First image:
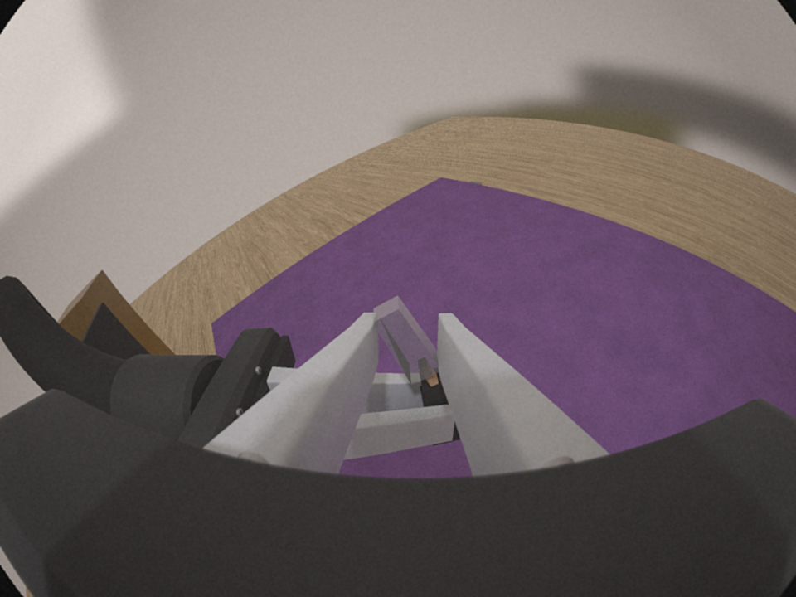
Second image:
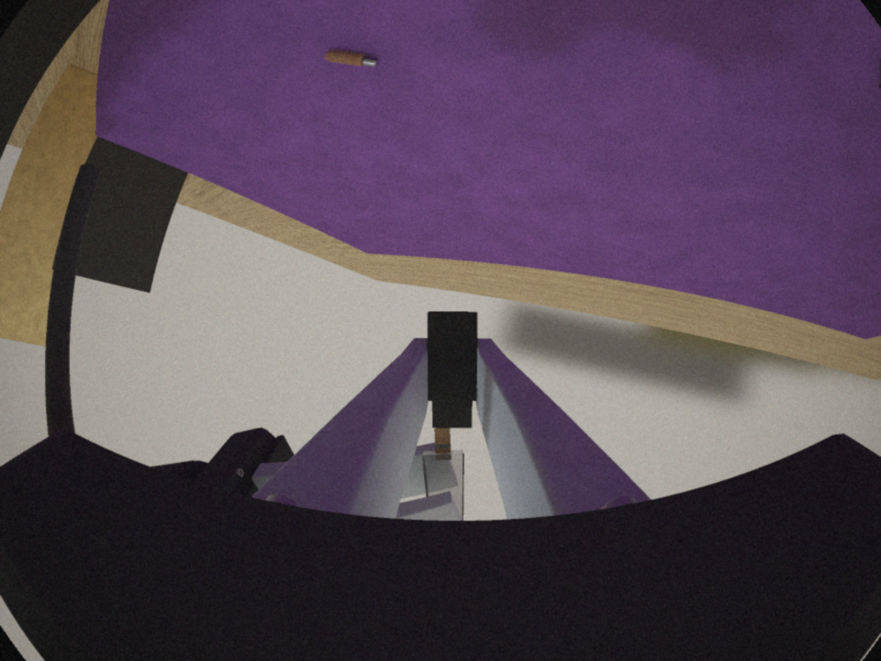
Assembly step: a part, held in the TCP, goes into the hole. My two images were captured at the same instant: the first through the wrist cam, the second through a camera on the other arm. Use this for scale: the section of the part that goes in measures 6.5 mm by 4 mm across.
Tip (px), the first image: (434, 380)

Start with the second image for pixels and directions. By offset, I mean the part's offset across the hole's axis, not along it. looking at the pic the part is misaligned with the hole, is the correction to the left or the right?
to the right

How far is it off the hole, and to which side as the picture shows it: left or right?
4.1 mm to the left

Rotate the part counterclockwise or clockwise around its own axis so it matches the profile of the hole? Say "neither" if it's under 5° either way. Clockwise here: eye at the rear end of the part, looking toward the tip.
neither

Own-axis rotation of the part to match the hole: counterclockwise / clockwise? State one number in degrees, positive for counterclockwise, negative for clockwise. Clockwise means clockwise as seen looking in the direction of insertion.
1

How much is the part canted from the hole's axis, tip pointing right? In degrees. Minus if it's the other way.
-3
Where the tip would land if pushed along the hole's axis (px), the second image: (442, 422)

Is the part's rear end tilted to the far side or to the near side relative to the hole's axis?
Near side
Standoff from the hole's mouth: 2.2 mm
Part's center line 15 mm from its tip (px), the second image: (443, 463)
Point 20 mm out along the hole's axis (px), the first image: (427, 347)
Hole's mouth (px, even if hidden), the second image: (452, 422)
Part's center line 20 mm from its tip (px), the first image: (414, 352)
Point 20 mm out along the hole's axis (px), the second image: (451, 466)
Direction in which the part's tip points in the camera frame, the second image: [-0.04, -0.97, 0.25]
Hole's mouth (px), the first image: (433, 378)
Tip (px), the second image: (442, 427)
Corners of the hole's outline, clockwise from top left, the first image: (427, 375), (437, 372), (439, 382), (429, 384)
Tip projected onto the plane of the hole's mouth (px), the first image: (434, 384)
